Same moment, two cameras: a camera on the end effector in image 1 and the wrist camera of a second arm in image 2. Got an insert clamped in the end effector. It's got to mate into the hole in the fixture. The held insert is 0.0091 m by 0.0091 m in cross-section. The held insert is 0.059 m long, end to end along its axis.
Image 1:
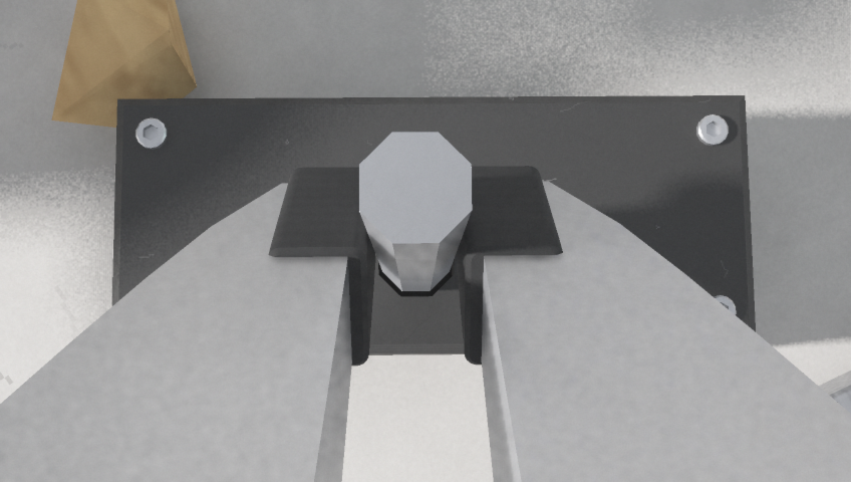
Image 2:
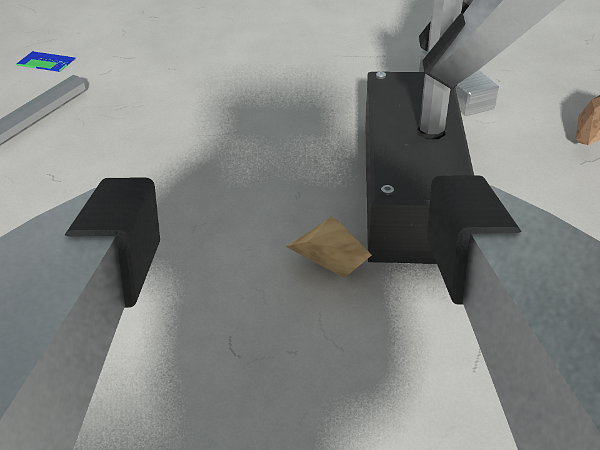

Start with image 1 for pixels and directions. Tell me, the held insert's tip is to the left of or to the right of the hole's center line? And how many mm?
0.1 mm left
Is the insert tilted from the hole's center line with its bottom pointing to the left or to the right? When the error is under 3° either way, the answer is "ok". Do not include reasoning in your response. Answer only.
ok
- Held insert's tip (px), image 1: [415, 258]
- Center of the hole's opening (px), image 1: [416, 258]
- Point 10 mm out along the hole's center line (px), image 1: [416, 251]
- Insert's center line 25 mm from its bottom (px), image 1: [415, 236]
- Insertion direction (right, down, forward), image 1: [-0.01, 0.12, 0.99]
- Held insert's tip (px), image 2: [431, 127]
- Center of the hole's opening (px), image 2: [431, 131]
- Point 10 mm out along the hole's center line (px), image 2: [433, 108]
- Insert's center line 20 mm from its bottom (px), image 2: [437, 80]
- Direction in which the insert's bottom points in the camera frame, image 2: [0.02, 0.75, 0.66]
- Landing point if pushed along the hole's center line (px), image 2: [431, 131]
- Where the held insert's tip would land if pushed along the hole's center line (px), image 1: [415, 259]
